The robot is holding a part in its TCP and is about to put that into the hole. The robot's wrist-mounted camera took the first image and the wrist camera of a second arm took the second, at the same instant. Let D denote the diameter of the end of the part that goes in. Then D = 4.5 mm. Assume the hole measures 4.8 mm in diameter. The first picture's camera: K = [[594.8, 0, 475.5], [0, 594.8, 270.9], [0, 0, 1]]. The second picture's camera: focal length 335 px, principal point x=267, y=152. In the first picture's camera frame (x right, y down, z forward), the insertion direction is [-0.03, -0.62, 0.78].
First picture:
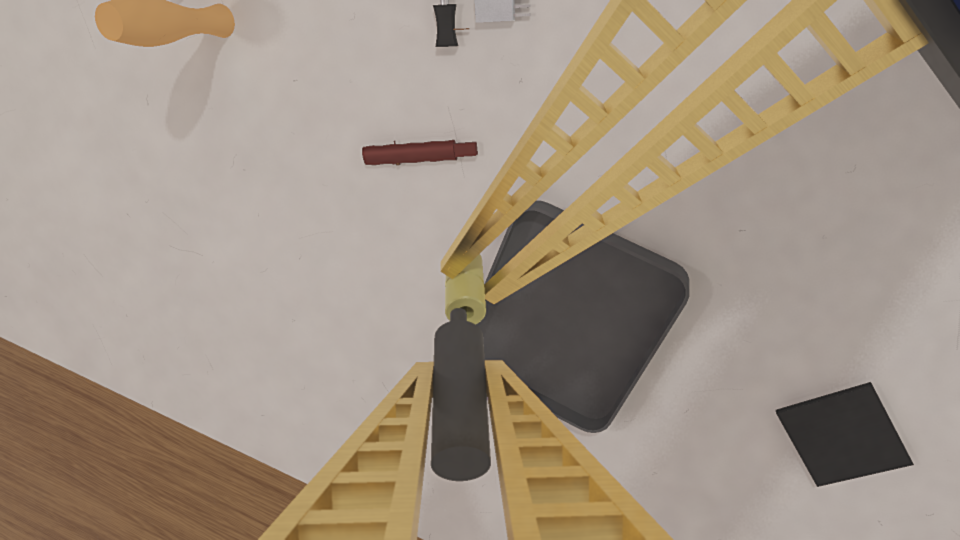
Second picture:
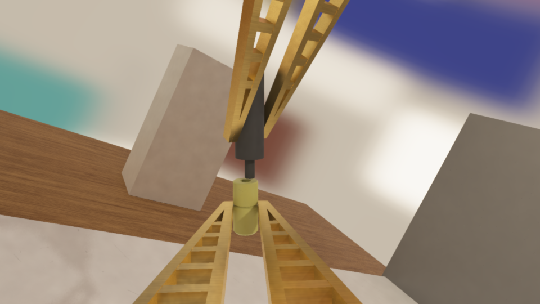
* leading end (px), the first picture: x=458, y=313
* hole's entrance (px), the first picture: x=465, y=312
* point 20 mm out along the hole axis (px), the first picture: x=467, y=367
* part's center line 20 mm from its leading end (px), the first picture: x=459, y=369
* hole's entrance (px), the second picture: x=245, y=180
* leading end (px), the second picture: x=249, y=177
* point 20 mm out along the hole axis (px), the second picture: x=245, y=135
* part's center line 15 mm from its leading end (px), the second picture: x=249, y=144
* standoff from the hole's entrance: 1.1 mm
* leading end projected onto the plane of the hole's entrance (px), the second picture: x=249, y=180
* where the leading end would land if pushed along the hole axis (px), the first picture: x=458, y=310
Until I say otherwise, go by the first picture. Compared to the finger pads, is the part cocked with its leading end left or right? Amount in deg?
0.0 degrees
